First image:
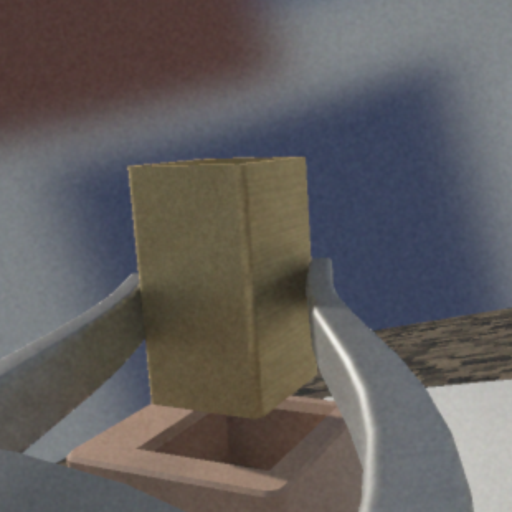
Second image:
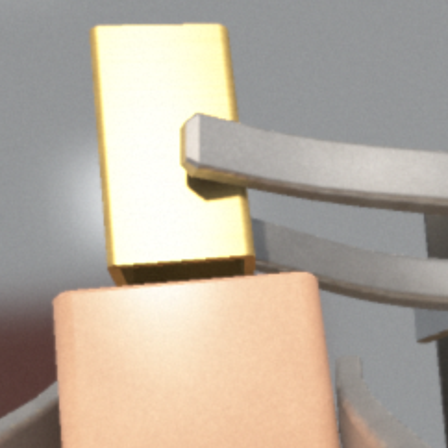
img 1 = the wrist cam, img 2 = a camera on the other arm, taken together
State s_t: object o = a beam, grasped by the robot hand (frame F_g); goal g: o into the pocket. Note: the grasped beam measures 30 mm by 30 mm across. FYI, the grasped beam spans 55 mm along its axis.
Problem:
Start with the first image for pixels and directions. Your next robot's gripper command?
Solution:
Move the beam 0.7 mm farther from the camera. Then push it straight in.
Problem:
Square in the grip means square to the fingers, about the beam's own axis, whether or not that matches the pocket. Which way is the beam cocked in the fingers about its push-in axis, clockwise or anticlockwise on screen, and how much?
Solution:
clockwise, 24°
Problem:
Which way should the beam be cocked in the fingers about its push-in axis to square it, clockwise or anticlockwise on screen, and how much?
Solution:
anticlockwise, 24°
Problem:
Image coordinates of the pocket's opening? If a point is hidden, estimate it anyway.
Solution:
(242, 426)
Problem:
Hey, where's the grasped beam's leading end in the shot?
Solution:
(238, 387)
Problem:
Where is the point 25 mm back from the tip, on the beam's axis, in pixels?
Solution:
(230, 287)
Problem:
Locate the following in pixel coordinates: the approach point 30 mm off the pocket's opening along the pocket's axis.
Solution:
(233, 308)
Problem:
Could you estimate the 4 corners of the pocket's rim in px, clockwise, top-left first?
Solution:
(148, 446), (224, 395), (327, 408), (265, 465)
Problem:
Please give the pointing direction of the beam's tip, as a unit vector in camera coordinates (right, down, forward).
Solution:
[0.04, 0.98, 0.17]
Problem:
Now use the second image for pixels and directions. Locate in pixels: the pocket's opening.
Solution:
(188, 328)
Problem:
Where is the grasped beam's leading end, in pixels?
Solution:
(187, 283)
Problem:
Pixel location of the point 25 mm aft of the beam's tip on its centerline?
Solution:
(177, 180)
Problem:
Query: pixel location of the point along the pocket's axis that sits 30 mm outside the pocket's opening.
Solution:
(175, 202)
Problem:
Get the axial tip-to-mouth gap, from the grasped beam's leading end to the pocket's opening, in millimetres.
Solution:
10.5
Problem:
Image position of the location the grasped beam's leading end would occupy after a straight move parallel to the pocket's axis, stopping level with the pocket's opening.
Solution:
(191, 328)
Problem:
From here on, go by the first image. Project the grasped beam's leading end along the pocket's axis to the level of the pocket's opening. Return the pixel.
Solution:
(241, 427)
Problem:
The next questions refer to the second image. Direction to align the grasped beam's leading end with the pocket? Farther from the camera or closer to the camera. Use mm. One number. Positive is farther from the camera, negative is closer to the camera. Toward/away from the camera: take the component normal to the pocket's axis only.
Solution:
-0.1
